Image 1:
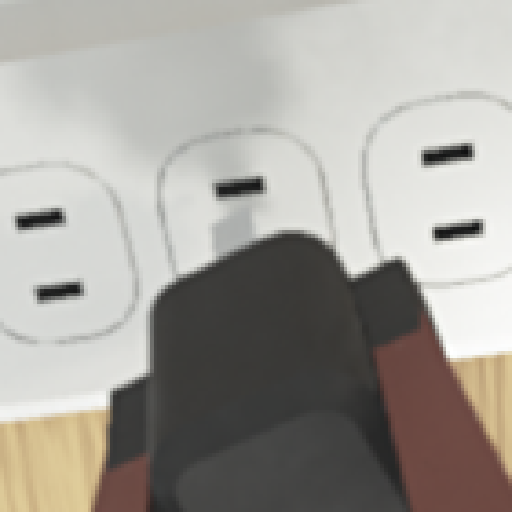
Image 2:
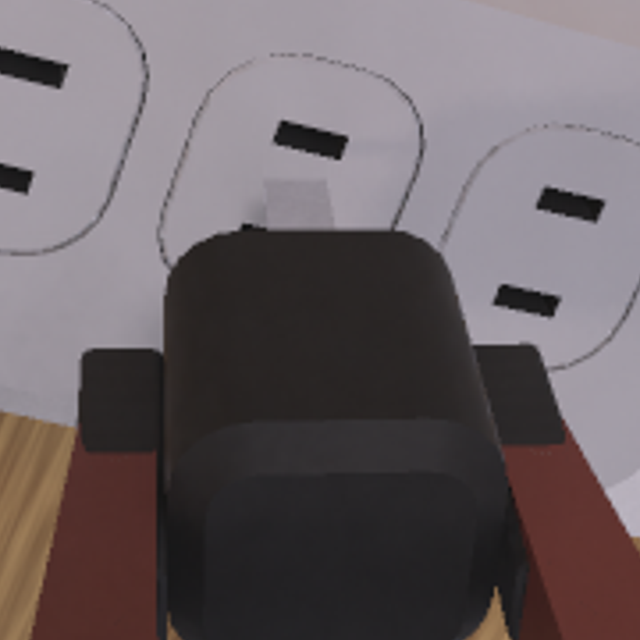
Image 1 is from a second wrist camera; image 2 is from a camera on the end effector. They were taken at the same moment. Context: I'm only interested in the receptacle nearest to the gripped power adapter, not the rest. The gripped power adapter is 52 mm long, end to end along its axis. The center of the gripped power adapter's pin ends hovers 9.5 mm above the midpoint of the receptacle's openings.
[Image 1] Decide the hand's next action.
Tilt the gripped power adapter's rear end 3° left, pivoting on its tip. Turn it 17° clockwise, as seen from its rear end. Move the gripped power adapter 1 mm left and 1 mm farther from the camera. Then slide it straight in.
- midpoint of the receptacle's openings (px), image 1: [247, 225]
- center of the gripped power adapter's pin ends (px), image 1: [253, 252]
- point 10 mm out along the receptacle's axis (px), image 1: [248, 259]
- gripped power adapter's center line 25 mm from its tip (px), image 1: [268, 353]
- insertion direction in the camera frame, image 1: [0.06, -0.37, 0.93]
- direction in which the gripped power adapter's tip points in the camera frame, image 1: [0.00, -0.36, 0.93]
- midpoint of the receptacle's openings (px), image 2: [290, 191]
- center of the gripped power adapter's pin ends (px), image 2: [292, 240]
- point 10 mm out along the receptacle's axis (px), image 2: [303, 239]
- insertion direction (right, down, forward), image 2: [-0.05, -0.37, 0.93]
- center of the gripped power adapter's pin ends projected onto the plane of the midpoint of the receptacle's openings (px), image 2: [280, 195]
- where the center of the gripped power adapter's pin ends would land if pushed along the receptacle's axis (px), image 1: [252, 220]
